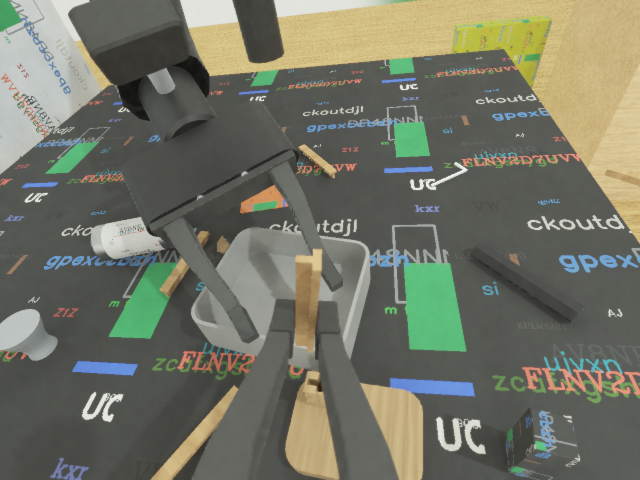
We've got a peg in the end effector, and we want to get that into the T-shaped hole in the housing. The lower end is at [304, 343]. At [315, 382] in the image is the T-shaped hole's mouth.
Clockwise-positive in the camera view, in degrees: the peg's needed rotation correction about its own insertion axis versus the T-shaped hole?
10.0°

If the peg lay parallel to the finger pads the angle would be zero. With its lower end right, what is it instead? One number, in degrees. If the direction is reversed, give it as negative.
0.0

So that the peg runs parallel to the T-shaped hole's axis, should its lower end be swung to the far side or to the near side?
near side

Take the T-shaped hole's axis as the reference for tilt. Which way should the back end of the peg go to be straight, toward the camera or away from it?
Away from the camera, by 8.3°.

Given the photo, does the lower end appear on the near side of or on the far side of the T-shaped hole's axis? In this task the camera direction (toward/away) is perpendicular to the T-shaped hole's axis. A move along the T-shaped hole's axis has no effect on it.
far side

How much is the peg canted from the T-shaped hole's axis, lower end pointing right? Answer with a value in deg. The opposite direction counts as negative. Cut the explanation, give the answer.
-8.1

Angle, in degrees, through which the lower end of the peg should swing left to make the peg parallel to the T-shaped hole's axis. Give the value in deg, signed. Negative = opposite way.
-8.1
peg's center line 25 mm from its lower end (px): [305, 320]
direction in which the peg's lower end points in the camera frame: [-0.05, 0.63, 0.78]
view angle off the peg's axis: 22.4 degrees
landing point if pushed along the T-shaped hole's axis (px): [316, 378]
